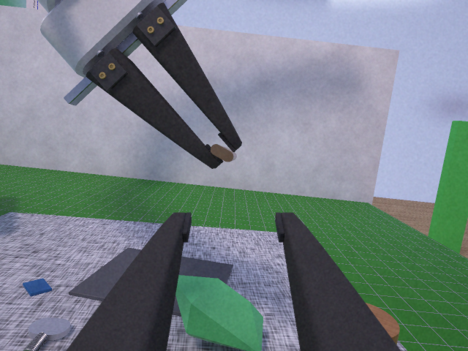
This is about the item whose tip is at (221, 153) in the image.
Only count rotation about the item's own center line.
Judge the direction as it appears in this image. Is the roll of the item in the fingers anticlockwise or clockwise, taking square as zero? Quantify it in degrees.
18.8 degrees anticlockwise

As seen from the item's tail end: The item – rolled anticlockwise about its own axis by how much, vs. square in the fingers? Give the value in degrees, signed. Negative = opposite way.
-18.8
